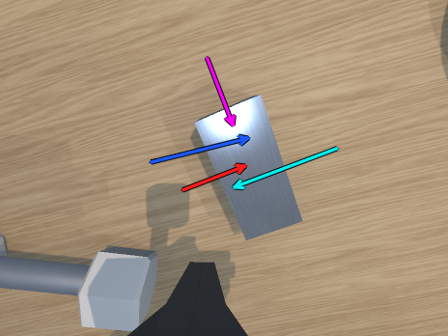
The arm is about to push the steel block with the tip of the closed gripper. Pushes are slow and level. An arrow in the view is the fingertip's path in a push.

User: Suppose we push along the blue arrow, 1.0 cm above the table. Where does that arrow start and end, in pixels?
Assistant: From (151, 162) to (247, 138)

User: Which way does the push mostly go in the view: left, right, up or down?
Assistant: right

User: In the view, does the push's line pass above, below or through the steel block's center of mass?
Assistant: Above it

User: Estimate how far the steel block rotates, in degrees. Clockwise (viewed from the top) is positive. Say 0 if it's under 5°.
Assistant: 39
